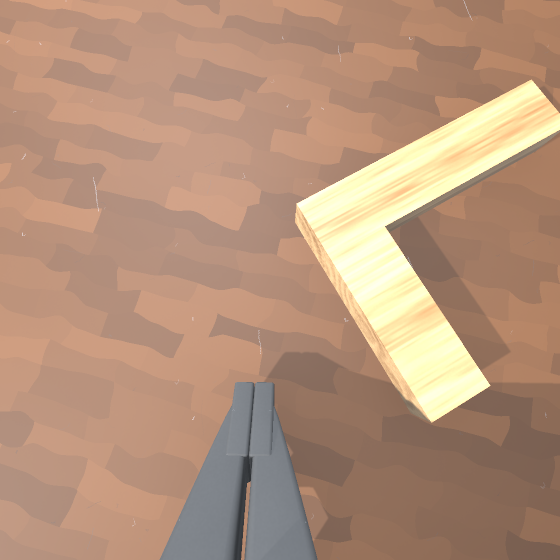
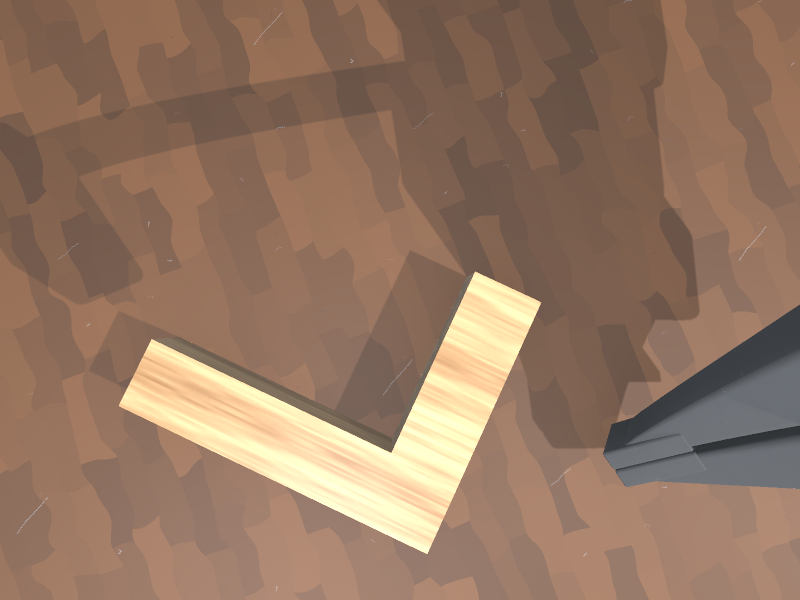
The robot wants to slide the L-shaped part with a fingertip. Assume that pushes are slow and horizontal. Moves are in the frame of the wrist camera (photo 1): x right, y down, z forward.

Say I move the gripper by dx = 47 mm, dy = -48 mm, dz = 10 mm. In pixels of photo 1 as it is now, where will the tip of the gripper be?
[368, 275]

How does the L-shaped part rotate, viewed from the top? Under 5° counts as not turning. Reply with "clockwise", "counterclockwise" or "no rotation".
no rotation

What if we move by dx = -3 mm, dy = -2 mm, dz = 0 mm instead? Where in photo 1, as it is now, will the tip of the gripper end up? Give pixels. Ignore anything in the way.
[248, 391]

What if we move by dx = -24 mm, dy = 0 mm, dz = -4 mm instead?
[192, 400]
